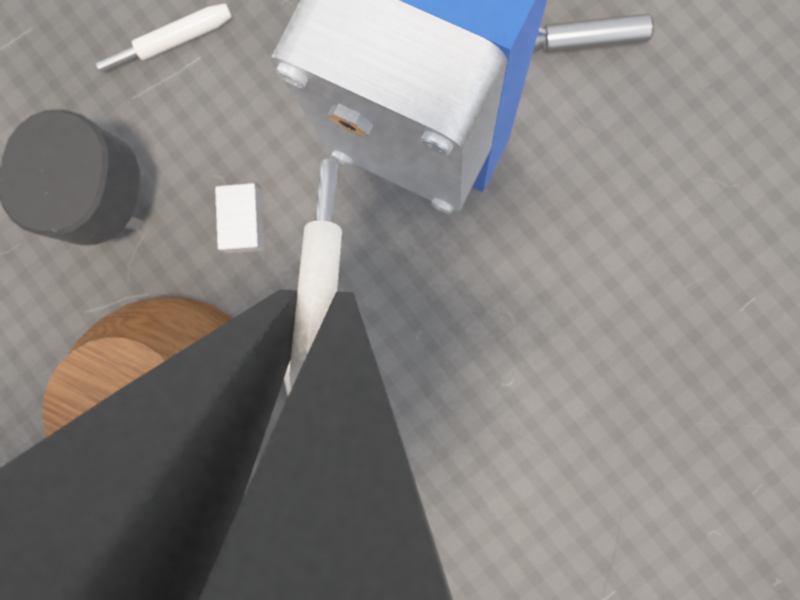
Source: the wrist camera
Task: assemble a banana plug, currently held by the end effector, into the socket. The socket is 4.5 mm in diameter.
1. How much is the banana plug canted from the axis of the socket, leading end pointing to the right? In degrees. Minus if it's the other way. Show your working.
Leading end at (329, 162)
30 mm back along its center line: (318, 279)
If it were straight, that would be at (270, 279)
The difference has a component of 41.2 px to the right
At about 4.61 px/mm, that's 41.2 / 4.61 = 8.9 mm
Its rear end leans asin(8.9 / 30) = 17° that way, so its leading end points to the left
So: -17
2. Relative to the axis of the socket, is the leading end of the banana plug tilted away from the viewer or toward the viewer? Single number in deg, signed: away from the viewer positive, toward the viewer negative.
29
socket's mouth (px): (347, 125)
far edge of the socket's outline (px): (346, 127)
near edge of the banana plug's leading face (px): (330, 158)
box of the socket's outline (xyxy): [338, 120, 356, 130]
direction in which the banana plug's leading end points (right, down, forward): [0.03, -0.91, 0.42]
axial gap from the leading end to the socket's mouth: 9.3 mm
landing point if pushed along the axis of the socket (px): (347, 126)
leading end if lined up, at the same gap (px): (329, 161)
